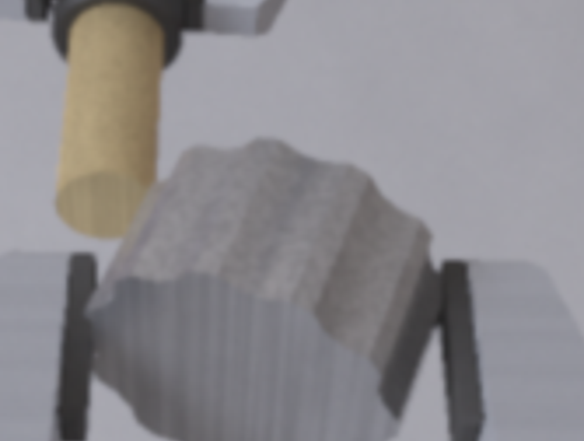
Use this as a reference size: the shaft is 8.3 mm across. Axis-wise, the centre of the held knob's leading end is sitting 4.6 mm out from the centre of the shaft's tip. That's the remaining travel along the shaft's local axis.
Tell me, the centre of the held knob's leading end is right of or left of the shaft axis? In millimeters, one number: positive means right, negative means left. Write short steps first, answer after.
Leading end at (294,254), shaft at (105,206)
Gap along the axis ≈ 4.6 mm
Pushed straight on, it lands at (293,211)
Its miss has a component of 187.8 px right
Scale that way ≈ 12.17 px/mm
Offset = 187.8 / 12.17 = 15.4 mm
So: 15.4
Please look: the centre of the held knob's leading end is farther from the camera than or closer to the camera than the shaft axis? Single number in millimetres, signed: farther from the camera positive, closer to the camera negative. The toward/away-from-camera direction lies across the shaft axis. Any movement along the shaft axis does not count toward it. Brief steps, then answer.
Leading end at (294,254), shaft at (105,206)
Gap along the axis ≈ 4.6 mm
Pushed straight on, it lands at (293,211)
Its miss has a component of 0.3 px farther from the camera
Scale that way ≈ 8.12 px/mm
Offset = 0.3 / 8.12 = 0.0 mm
So: 0.0
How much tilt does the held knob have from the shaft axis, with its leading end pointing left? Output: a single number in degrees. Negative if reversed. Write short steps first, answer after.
Leading end at (294,254)
10 mm back along its center line: (252,348)
If it were straight, that would be at (297,354)
The difference has a component of 44.0 px left
At about 13.02 px/mm, that's 44.0 / 13.02 = 3.4 mm
Its rear end leans asin(3.4 / 10) = 20° that way, so its leading end points right
So: -20
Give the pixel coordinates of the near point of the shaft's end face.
(103,172)
